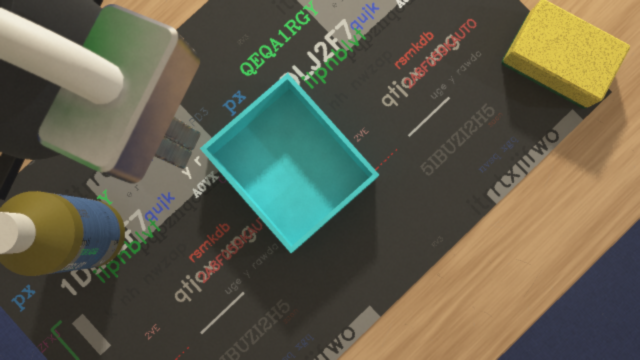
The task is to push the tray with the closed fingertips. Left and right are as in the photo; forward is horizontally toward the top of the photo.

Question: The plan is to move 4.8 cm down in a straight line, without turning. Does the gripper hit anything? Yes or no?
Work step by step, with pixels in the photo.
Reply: Path of the gripper's tip: (182, 146) to (197, 156)
Height above the table: 18.2 cm to 13.4 cm
Nothing is in the way.
Answer: No
